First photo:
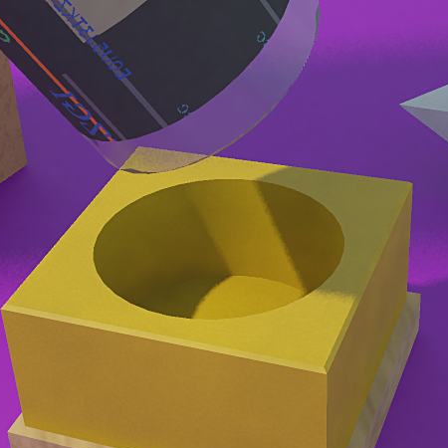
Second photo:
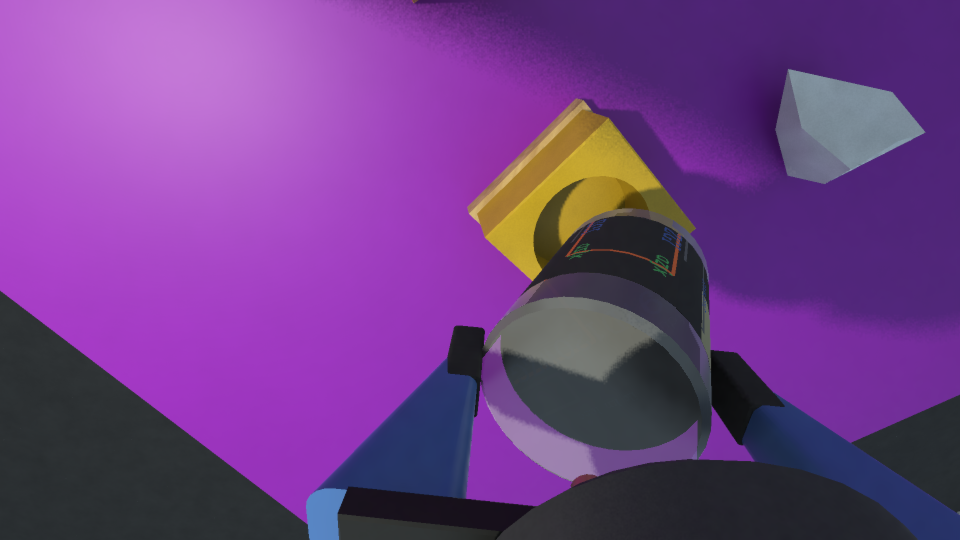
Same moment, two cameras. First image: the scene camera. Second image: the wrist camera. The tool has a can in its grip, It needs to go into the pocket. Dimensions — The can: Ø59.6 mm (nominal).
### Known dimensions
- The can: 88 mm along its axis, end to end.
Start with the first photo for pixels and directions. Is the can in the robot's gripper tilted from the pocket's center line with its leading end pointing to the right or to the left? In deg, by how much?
30 degrees right
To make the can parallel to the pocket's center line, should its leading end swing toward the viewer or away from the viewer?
Toward
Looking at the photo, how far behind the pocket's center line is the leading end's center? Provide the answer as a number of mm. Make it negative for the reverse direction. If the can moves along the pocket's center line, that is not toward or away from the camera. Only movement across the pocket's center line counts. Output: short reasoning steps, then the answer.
The first photo: leading end at (207, 74), pocket at (217, 242)
The second photo: leading end at (629, 275), pocket at (592, 235)
Let g be the gap along the axis, d the offset away from the first photo's camera, and s the offset to the right in the first photo
s ≈ 0.1 mm
In the first photo it looks 38.1 mm out along the axis: 0.83 g + 0.55 d = 38.1
In the second photo it looks -0.2 mm across the axis (right is positive): 0.92 d + 0.38 s = -0.2
Solving: g = 46.1 mm, d = -0.3 mm
=> -0.3
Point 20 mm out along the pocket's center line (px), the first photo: (213, 173)
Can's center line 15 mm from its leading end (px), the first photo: (169, 28)
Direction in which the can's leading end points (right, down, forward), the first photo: [0.57, 0.55, 0.61]
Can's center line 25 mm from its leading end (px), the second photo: (619, 300)
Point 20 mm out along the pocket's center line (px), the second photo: (606, 251)
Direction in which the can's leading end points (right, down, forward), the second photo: [0.43, -0.37, 0.82]
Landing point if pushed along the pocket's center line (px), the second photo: (592, 236)
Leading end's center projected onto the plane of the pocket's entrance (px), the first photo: (217, 243)
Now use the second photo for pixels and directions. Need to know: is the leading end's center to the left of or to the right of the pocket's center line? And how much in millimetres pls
0.0 mm
